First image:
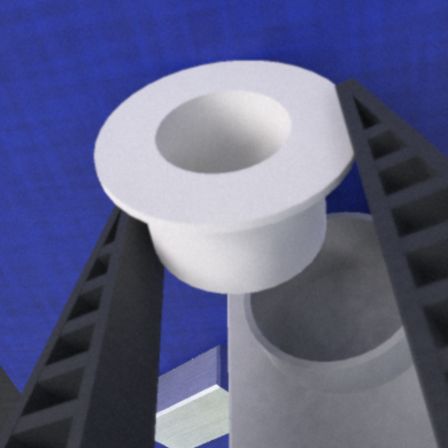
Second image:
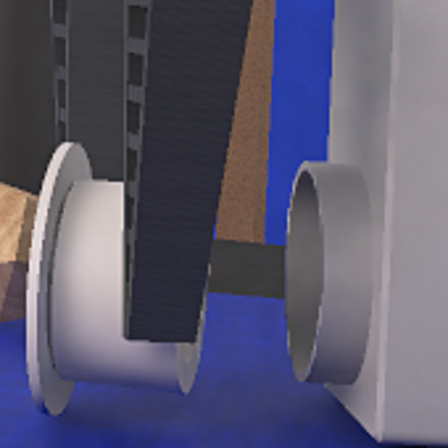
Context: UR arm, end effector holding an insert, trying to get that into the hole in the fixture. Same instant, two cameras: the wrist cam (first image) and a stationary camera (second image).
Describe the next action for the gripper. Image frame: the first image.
Tilt the insert's rear end 15.5° to the left and 5.1° further from the camera, pivoting on its leading end. Move the insert 12 mm to the right and 7 mm nearer to the camera. Then slide it straight in.
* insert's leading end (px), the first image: (237, 222)
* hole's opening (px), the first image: (329, 282)
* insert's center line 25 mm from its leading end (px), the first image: (222, 134)
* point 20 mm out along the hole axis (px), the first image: (300, 226)
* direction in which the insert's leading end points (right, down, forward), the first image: [0.19, 0.80, 0.57]
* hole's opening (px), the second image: (302, 270)
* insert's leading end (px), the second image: (193, 290)
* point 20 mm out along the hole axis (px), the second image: (201, 264)
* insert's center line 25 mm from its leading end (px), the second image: (65, 277)
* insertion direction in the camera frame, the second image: [1.00, 0.06, 0.00]
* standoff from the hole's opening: 23 mm
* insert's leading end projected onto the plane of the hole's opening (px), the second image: (313, 297)
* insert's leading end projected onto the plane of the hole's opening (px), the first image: (274, 284)
